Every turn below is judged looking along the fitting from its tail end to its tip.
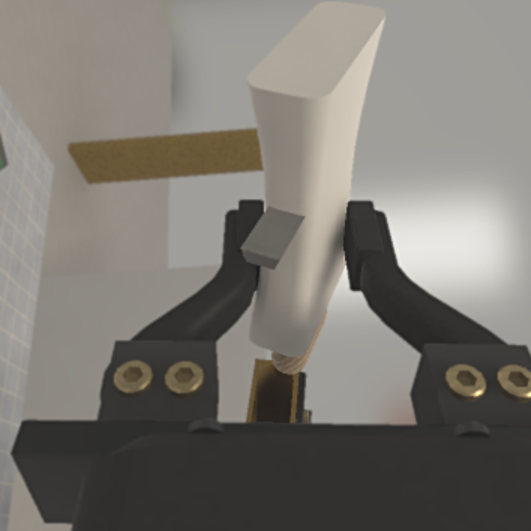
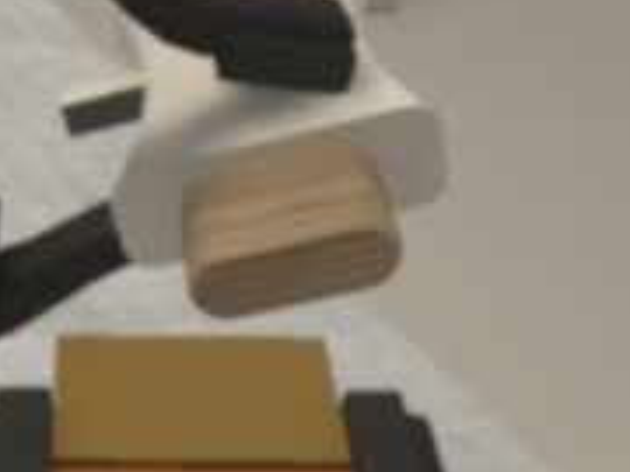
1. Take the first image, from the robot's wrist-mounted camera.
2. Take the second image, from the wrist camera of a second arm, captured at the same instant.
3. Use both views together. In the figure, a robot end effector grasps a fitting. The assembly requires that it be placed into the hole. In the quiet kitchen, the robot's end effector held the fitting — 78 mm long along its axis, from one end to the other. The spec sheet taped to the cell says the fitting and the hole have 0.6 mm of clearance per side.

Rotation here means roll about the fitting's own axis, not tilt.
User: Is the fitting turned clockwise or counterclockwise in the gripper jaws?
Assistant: clockwise
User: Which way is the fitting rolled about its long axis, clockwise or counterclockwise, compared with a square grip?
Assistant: clockwise
